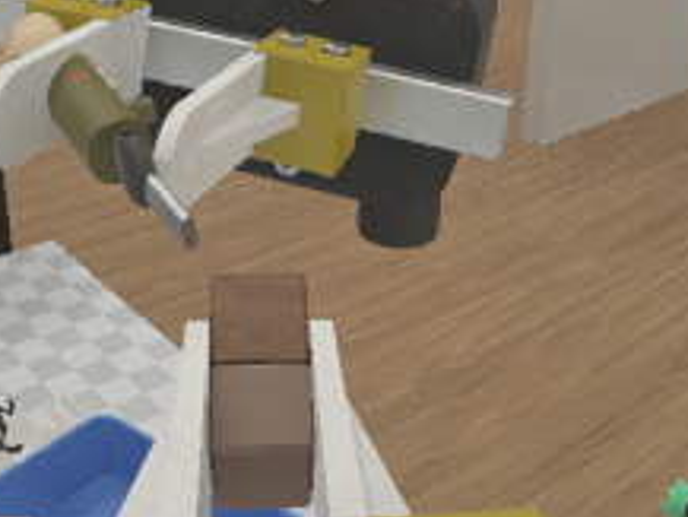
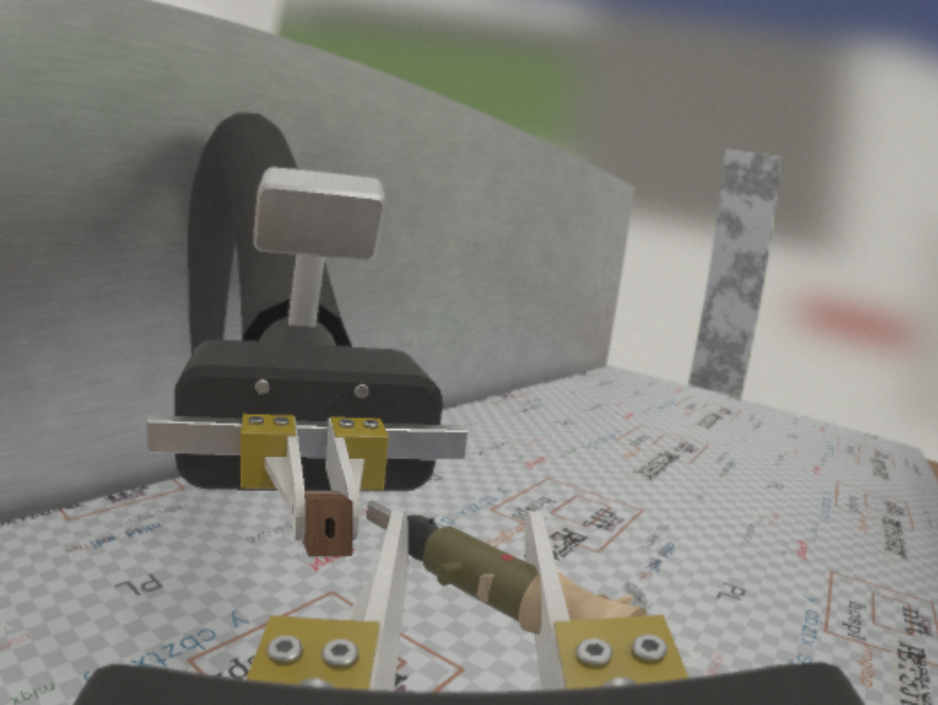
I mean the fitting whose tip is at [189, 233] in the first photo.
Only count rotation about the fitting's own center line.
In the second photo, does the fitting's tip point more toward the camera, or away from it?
away
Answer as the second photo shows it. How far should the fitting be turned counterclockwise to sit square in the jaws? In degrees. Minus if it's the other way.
13.0
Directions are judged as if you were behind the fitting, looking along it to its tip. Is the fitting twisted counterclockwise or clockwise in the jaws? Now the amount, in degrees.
clockwise, 13.0°
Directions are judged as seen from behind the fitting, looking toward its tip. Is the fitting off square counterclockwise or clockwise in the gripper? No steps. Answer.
clockwise
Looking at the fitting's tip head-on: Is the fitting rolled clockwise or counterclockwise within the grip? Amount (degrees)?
counterclockwise, 13.0°
